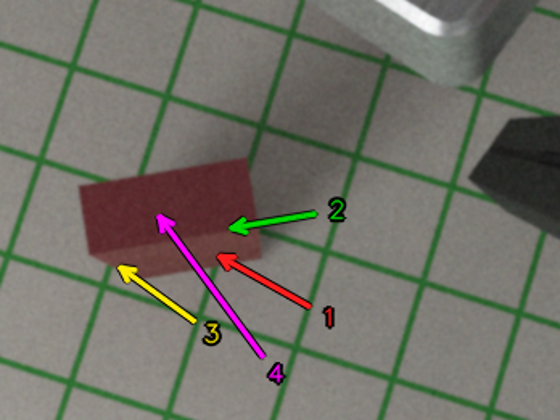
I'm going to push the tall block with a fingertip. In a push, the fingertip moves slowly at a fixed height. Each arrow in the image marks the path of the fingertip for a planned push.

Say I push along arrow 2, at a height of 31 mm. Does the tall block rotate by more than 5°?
No.
